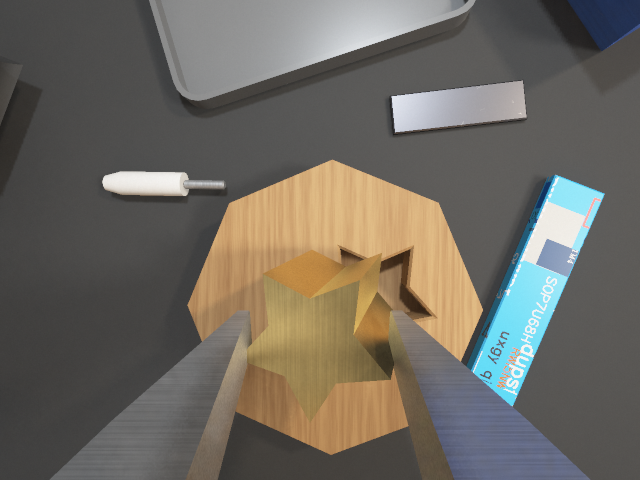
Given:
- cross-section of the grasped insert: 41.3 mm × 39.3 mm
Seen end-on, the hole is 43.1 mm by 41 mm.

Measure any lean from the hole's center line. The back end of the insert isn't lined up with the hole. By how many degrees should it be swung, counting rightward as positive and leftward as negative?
+12°
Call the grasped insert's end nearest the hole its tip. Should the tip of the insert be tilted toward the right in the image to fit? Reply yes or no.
no
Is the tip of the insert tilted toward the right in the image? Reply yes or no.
yes
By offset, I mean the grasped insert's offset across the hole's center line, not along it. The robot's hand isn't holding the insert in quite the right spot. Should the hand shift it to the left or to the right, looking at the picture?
It should shift it to the right.
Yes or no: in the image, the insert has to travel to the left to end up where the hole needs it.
No
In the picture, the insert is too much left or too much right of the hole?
Too much left
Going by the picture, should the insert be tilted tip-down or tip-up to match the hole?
tip-down
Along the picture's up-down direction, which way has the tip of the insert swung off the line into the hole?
Upward
